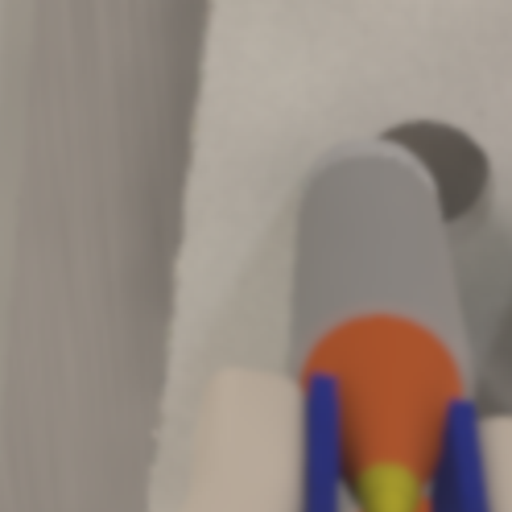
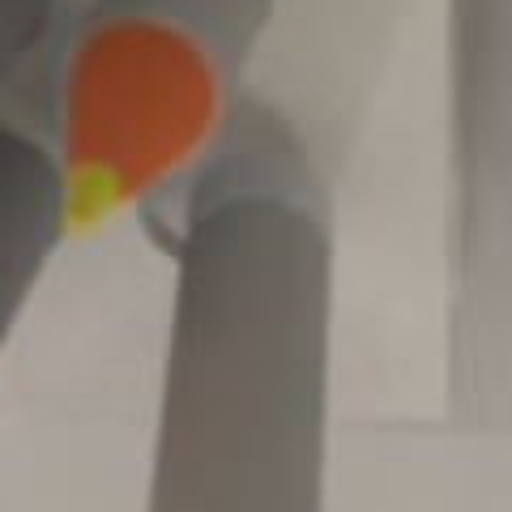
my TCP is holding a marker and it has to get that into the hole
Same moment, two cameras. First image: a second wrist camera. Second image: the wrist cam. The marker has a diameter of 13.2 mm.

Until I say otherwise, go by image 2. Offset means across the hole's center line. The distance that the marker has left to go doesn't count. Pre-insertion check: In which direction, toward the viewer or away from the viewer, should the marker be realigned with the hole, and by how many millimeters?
Away from the viewer, 2.6 mm

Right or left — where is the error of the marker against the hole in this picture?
Right

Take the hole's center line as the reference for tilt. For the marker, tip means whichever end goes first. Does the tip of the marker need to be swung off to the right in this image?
Yes.

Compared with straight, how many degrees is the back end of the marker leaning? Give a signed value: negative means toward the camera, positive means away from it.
+10°

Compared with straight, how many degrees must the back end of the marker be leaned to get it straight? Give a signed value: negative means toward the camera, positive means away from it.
-10°
